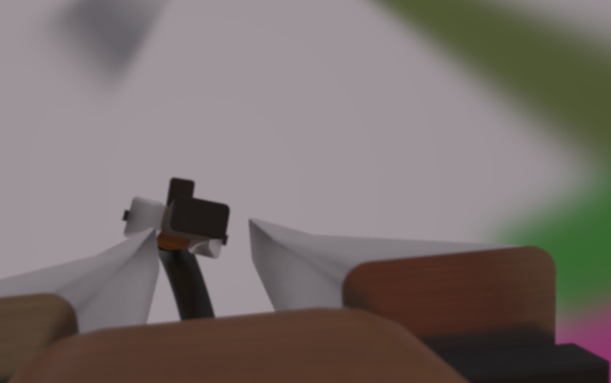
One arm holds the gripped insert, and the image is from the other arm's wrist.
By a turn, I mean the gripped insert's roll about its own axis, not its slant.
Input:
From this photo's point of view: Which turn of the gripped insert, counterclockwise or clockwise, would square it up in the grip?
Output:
Clockwise
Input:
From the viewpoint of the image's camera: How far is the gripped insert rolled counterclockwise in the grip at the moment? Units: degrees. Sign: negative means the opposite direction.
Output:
3
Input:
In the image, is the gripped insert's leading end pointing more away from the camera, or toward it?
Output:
Toward
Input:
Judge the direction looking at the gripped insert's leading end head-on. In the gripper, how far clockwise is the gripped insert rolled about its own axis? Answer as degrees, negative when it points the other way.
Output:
-3
